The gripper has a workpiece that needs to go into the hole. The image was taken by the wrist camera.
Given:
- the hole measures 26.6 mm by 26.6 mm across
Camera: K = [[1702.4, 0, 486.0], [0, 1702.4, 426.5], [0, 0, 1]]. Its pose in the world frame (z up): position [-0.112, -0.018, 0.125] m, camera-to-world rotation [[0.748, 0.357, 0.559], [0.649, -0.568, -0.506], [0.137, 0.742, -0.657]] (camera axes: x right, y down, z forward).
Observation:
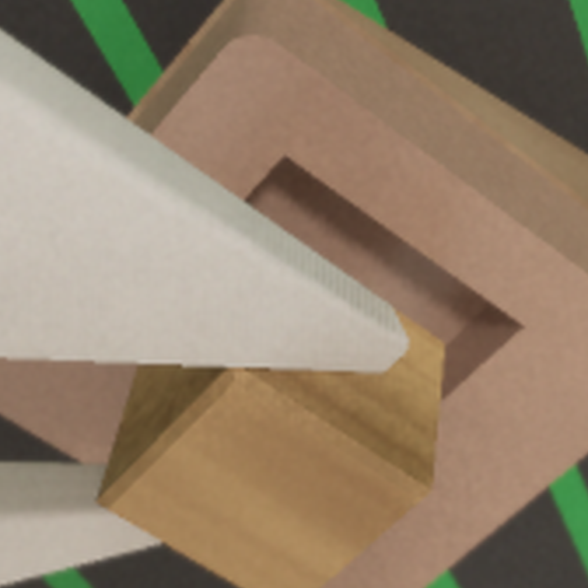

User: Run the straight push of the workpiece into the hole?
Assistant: Yes. It's lined up and straight, so push it straight in.
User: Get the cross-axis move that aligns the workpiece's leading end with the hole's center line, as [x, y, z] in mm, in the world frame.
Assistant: [2.1, 0.1, 0.5]
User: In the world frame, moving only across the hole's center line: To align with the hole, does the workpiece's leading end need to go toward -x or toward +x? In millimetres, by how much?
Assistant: 2.1 mm +x
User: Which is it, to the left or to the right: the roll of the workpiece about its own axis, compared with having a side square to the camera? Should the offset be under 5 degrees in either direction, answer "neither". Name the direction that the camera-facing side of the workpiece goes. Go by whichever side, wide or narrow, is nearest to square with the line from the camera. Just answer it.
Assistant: Right
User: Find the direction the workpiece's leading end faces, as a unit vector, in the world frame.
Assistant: [0.22, 0.00, -0.97]
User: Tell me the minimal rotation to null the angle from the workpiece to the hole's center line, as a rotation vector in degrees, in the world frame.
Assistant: [0, 0, 0]
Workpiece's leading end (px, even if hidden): (292, 344)
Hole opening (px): (316, 335)
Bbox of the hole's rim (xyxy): [112, 154, 524, 489]
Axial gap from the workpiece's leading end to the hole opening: 3.1 mm
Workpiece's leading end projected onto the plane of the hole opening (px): (296, 323)
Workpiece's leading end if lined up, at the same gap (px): (312, 356)
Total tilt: 0 degrees
